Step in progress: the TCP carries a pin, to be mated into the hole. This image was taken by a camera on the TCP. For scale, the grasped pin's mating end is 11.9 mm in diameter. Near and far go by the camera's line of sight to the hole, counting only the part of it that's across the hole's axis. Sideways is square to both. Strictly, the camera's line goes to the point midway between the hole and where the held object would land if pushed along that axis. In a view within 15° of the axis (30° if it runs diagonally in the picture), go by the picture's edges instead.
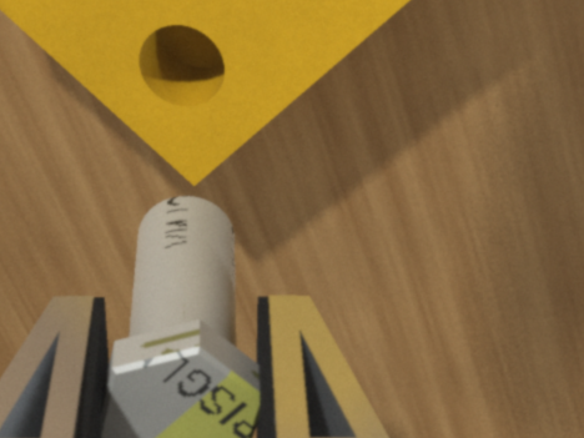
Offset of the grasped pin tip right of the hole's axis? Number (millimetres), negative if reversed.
9.5
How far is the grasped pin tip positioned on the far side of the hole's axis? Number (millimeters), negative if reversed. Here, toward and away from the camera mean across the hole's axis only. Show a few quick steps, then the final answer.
Tip at [186, 233], hole at [181, 66]
Gap along the axis ≈ 30.0 mm
Pushed straight in, it lands at [236, 113]
Its miss has a component of 18.8 px away from the camera
Scale that way ≈ 6.36 px/mm
Offset = 18.8 / 6.36 = 3.0 mm
Answer: 3.0
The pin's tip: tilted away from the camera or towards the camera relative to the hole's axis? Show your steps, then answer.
Tip at [186, 233]
30 mm back along its center line: [181, 379]
If it were straight, that would be at [122, 389]
The difference has a component of 29.0 px towards the camera
At about 6.82 px/mm, that's 29.0 / 6.82 = 4.3 mm
Its back end leans asin(4.3 / 30) = 8° that way, so its tip points away from the camera
Answer: away
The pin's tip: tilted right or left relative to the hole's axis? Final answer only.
left
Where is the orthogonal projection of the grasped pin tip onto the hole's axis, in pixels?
[124, 182]
